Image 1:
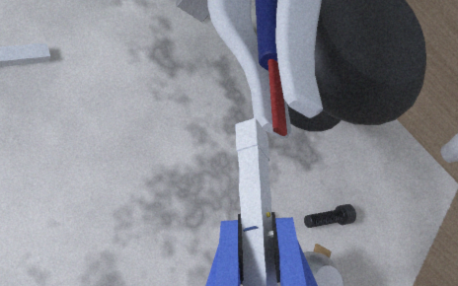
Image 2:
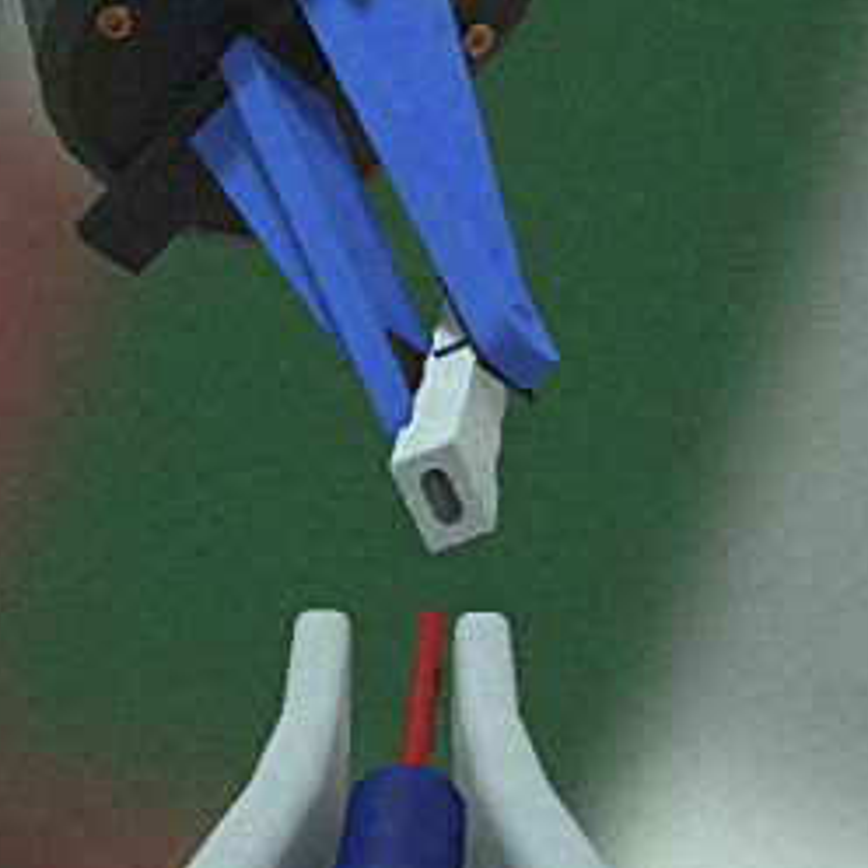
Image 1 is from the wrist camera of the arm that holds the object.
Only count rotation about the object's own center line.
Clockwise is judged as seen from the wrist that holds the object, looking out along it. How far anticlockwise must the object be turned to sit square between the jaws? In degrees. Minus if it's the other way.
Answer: -22
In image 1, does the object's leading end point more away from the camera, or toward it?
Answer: Away
